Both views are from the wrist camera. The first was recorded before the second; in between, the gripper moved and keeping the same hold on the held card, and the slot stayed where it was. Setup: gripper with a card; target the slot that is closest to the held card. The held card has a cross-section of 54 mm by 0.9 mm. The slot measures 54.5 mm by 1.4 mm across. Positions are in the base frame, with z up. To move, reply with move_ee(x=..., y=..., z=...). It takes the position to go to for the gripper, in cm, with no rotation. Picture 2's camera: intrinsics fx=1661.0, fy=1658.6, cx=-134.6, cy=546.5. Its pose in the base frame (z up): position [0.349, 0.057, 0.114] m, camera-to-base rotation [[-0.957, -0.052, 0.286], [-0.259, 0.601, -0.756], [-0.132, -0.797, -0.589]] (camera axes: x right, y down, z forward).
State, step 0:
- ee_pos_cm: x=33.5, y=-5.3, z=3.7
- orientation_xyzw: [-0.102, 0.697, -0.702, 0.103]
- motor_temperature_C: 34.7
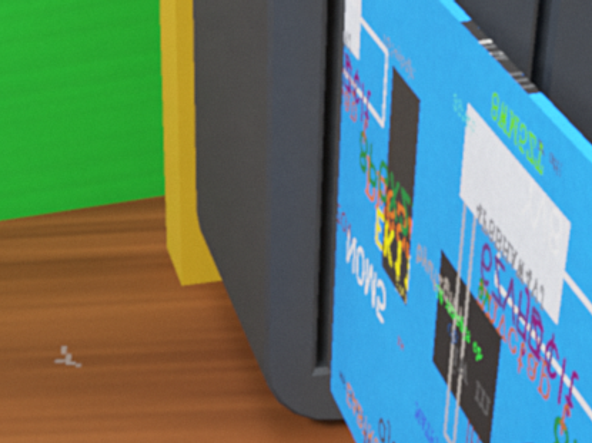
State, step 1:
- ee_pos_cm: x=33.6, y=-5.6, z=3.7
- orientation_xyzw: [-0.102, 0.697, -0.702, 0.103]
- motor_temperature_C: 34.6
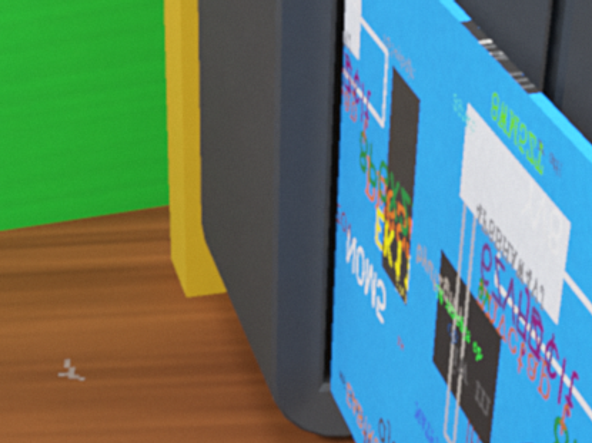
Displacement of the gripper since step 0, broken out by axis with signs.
x=0.1, y=-0.3, z=0.0
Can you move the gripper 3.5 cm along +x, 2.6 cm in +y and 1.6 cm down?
move_ee(x=37.1, y=-3.0, z=2.1)
